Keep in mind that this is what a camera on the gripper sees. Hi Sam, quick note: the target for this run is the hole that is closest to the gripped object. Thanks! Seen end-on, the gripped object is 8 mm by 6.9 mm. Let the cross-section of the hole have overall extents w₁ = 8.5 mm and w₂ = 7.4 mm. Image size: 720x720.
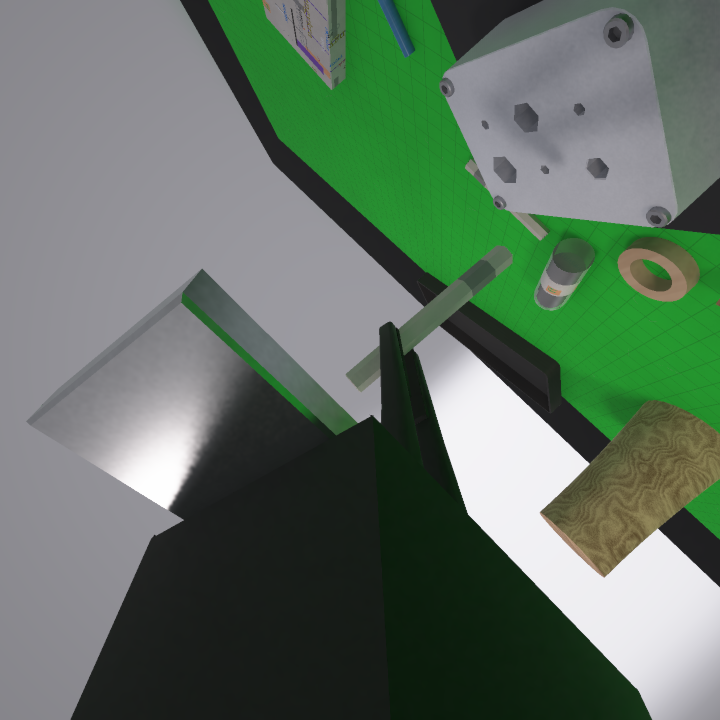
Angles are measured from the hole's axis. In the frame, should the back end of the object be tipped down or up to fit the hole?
down
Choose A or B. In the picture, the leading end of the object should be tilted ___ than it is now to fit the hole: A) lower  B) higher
B
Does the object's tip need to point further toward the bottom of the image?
No
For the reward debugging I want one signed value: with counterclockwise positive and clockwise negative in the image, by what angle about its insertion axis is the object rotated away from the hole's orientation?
5°
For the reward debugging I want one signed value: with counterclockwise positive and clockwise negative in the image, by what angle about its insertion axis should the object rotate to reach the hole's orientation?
-5°
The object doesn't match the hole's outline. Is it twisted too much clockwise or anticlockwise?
anticlockwise
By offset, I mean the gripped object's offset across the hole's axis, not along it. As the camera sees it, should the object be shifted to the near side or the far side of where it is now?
the near side
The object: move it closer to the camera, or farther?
Closer
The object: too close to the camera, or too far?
Too far
